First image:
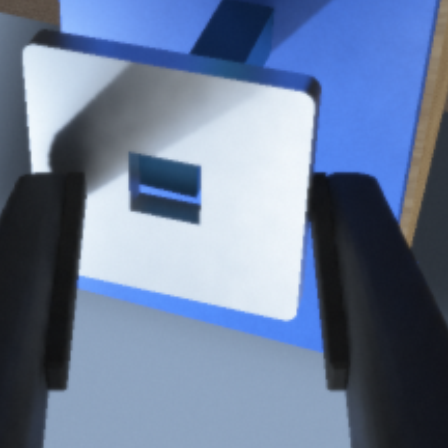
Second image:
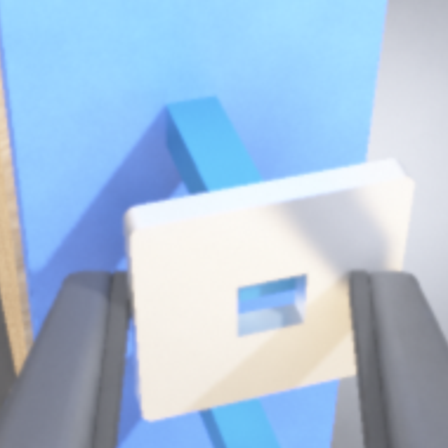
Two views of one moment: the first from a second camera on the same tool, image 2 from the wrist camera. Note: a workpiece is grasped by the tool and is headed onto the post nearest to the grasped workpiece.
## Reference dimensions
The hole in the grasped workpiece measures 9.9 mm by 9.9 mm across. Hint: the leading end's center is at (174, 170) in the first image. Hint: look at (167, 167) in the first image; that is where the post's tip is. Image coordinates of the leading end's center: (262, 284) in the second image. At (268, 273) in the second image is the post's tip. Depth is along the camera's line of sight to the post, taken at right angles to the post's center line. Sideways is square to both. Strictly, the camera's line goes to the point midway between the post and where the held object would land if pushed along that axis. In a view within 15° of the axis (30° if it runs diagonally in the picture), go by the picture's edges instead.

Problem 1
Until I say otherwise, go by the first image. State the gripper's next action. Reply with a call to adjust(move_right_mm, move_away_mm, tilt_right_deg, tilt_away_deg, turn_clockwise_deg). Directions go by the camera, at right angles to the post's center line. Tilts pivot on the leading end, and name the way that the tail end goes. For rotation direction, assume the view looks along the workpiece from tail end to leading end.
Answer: adjust(-1.0, 1.2, -1, 2, 2)
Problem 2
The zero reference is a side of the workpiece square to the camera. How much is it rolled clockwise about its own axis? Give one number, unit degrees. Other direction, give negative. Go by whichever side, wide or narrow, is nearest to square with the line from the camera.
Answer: -22
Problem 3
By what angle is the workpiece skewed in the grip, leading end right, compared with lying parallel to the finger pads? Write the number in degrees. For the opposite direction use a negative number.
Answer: 17
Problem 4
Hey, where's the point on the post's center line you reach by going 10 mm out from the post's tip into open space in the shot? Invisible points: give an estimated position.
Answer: (141, 213)
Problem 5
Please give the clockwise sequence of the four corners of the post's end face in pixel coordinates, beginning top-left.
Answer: (138, 136), (198, 149), (196, 198), (138, 184)
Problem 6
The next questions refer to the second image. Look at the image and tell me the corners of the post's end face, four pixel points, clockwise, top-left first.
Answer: (241, 257), (299, 245), (295, 290), (239, 301)
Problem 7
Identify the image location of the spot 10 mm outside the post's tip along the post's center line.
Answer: (293, 323)
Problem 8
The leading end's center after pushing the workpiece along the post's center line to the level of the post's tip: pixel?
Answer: (259, 279)
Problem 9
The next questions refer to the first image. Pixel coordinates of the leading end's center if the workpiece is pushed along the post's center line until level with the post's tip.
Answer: (177, 165)
